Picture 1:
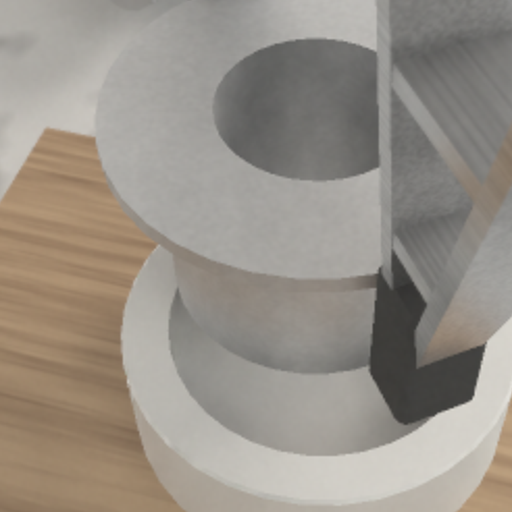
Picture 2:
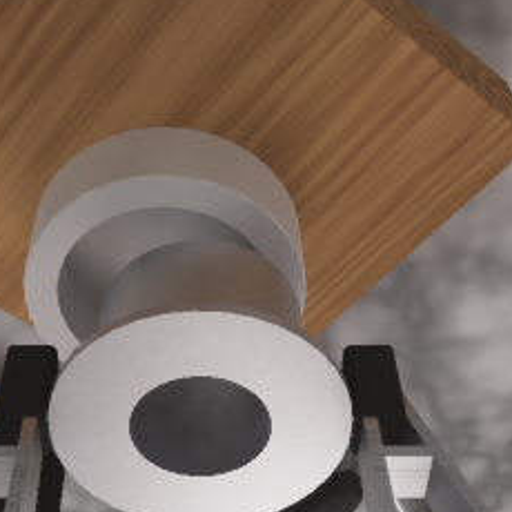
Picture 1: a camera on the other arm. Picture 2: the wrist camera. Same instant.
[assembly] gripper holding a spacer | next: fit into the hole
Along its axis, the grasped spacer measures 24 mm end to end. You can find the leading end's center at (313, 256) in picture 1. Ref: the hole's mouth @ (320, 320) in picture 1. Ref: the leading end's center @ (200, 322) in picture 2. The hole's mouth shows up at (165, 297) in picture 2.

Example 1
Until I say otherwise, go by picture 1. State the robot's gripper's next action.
Shift the spacer 5.9 mm to the near side. Then push it straight in.
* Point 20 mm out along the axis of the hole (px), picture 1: (323, 204)
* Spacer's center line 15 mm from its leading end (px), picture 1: (315, 166)
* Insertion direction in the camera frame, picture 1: [0.01, 0.64, 0.77]
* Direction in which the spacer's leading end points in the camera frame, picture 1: [0.01, 0.64, 0.77]
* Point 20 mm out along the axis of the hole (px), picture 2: (161, 381)
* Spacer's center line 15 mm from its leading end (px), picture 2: (200, 386)
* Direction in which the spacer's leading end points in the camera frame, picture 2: [0.00, -0.65, 0.76]
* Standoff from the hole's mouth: 4.4 mm
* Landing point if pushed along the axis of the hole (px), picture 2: (200, 304)
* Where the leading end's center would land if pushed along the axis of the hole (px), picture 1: (313, 279)
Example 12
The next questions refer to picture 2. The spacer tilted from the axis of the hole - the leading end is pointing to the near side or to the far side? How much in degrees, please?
0 deg
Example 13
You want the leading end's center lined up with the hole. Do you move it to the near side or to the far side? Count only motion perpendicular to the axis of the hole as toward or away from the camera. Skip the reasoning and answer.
Near side
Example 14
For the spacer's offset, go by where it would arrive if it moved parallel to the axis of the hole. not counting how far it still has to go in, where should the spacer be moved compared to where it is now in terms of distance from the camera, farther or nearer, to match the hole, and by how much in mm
nearer, 1.4 mm
